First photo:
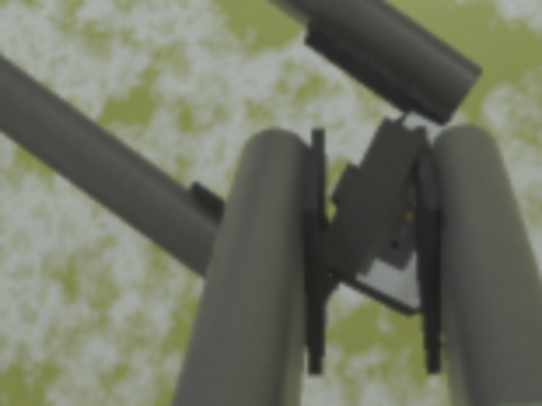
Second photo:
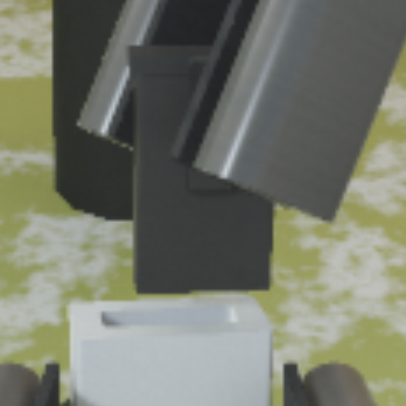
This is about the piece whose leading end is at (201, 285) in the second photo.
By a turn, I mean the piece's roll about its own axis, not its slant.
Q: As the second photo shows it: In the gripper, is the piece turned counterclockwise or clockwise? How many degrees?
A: 29 degrees clockwise
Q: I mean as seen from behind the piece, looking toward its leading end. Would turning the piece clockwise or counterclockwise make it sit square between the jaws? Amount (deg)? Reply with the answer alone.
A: 29 degrees counterclockwise
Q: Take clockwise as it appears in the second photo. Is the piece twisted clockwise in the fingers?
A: yes
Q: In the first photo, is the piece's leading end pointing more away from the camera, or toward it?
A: away
